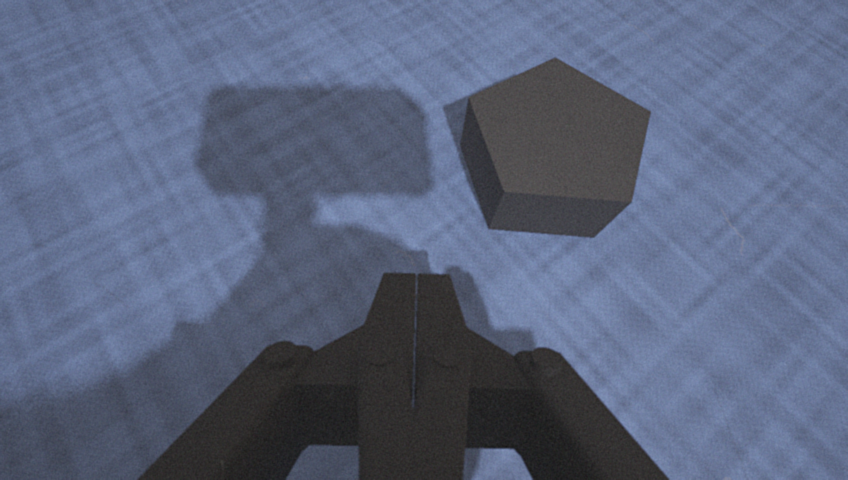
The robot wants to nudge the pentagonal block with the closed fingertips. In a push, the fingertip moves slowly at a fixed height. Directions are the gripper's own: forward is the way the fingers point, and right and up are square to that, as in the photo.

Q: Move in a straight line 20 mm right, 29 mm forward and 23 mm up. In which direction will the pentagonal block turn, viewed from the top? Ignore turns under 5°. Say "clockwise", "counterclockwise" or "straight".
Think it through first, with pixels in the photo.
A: The push goes from (416, 299) to (493, 166).
In the photo, it goes mostly up.
The center of mass is at (548, 152). Projected to the push's height, it's at (550, 148).
The push's line passes left of the center of mass.
Pushing up, left of the center of mass, turns it clockwise.
Answer: clockwise
